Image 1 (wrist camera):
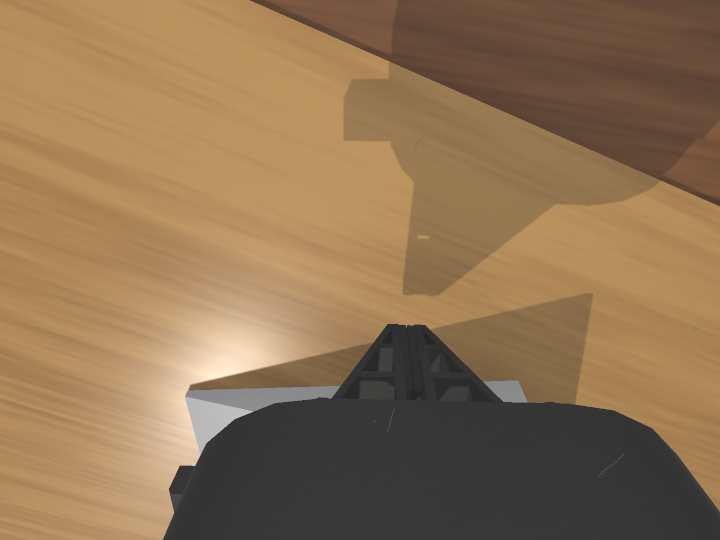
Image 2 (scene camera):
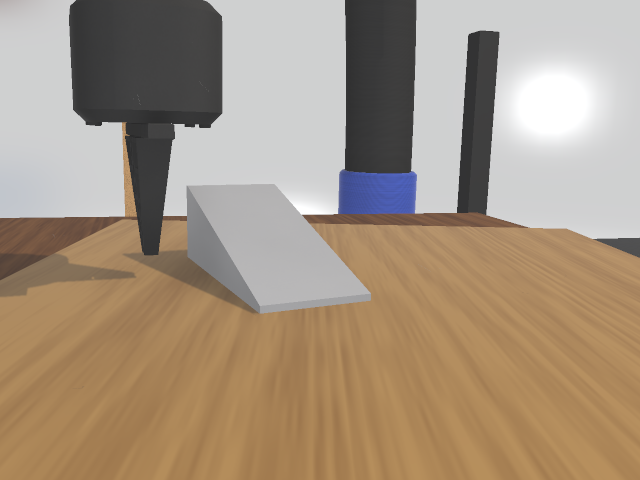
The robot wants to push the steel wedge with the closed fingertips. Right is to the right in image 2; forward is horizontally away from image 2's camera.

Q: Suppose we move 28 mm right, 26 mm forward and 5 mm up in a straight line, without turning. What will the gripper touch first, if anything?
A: The steel wedge
